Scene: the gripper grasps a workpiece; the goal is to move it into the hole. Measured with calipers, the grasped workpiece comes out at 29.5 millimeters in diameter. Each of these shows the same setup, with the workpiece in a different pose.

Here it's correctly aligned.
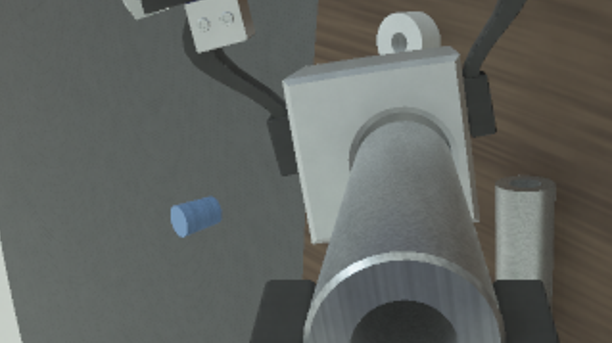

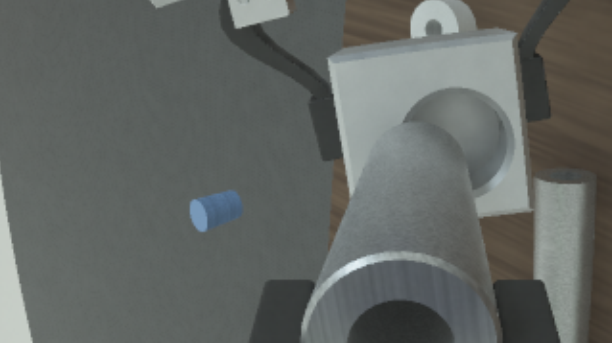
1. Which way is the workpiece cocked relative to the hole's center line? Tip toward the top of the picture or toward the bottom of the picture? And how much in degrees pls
0 deg

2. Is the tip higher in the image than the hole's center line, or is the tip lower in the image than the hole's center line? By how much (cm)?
0.75 cm lower
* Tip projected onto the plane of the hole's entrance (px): [416, 170]
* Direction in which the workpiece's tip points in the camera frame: [0.03, -0.38, 0.92]

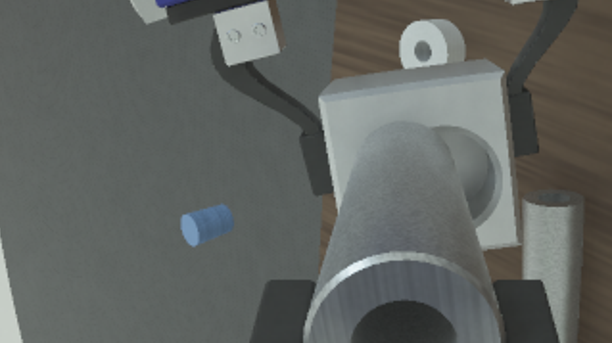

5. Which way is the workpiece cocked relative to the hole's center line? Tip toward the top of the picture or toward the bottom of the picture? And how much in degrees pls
0 deg

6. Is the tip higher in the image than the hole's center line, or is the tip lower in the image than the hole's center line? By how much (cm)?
0.40 cm higher
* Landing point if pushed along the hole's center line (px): [404, 169]
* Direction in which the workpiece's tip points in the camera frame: [0.00, -0.38, 0.92]

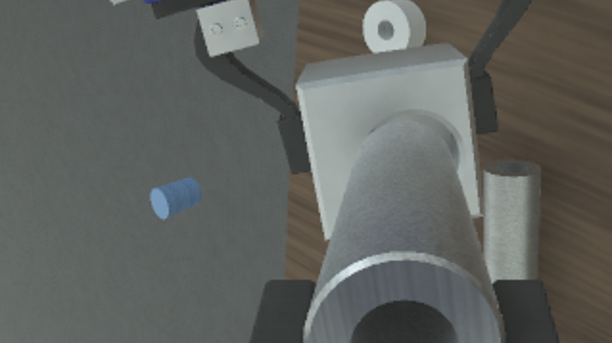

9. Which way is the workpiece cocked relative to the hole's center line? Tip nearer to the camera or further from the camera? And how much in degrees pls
4 deg further

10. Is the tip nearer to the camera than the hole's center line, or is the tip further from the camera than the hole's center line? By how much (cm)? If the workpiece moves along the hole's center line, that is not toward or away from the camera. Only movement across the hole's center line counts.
0.43 cm nearer
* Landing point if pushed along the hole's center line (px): [399, 151]
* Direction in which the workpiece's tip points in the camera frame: [0.00, -0.38, 0.92]

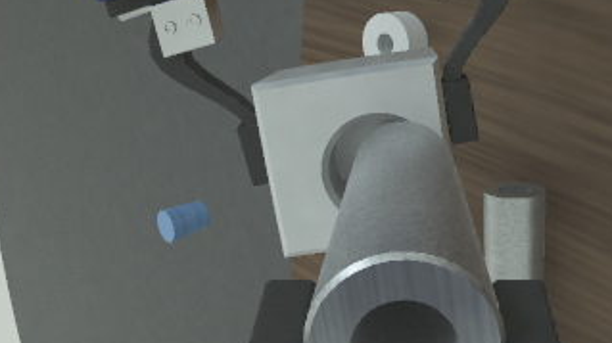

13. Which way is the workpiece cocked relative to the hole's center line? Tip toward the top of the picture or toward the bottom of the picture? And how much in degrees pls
0 deg

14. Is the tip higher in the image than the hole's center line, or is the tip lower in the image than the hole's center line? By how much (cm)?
0.01 cm lower
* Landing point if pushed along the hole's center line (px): [404, 170]
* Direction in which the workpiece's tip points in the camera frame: [0.00, -0.38, 0.92]

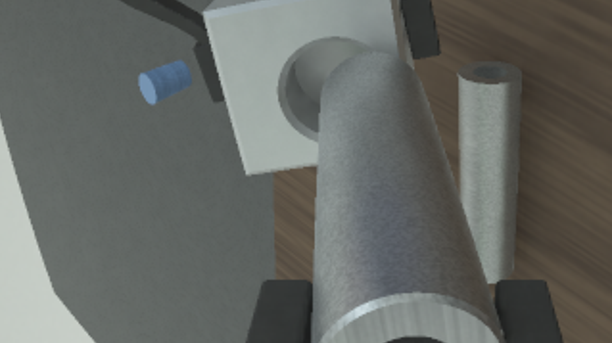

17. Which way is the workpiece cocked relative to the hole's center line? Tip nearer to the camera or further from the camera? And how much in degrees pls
3 deg further
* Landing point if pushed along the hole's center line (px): [373, 94]
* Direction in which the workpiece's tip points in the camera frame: [-0.09, -0.58, 0.81]

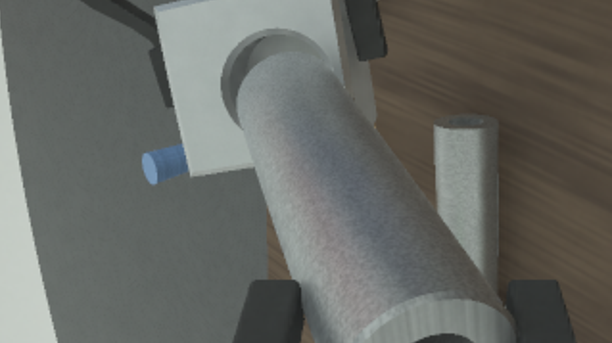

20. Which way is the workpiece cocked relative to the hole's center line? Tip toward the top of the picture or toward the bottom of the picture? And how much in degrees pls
10 deg up

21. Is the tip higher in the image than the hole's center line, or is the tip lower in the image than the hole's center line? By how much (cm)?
0.29 cm lower
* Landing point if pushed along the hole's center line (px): [295, 96]
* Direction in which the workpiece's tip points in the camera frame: [-0.32, -0.57, 0.76]

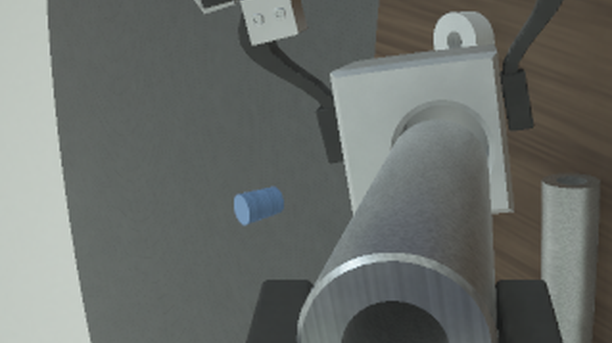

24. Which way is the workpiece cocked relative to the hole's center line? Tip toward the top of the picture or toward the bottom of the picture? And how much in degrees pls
0 deg

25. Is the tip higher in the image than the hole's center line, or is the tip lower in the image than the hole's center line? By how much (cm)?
0.00 cm
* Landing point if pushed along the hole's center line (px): [442, 151]
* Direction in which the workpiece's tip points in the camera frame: [0.10, -0.39, 0.92]
